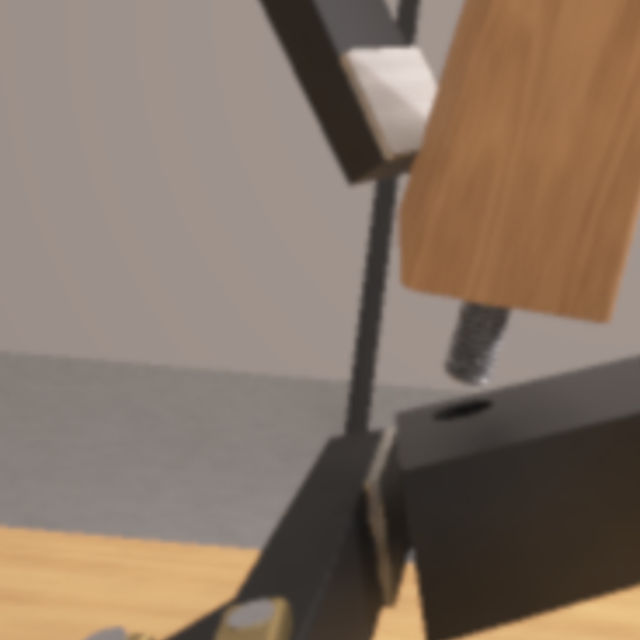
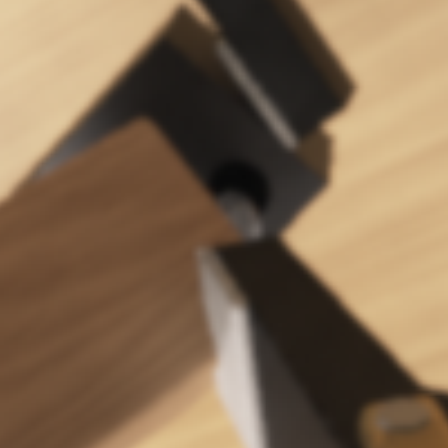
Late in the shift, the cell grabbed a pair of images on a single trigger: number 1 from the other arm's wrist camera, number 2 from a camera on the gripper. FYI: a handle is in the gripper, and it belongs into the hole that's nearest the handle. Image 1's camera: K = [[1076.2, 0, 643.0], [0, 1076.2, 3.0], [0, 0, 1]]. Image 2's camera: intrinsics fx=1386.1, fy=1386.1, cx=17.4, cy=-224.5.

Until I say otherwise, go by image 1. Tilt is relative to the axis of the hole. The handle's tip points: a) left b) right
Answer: a
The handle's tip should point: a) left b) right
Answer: b
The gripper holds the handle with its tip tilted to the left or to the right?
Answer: The tip is tilted to the left.
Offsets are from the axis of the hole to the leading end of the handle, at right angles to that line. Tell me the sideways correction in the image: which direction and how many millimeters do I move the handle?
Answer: Left, 2 mm
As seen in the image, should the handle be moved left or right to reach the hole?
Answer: Left
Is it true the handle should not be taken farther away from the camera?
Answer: Yes
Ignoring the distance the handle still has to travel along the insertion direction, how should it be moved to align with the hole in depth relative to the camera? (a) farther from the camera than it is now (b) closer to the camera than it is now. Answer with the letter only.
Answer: b
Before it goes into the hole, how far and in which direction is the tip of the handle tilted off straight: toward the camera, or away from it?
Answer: 18° away from the camera
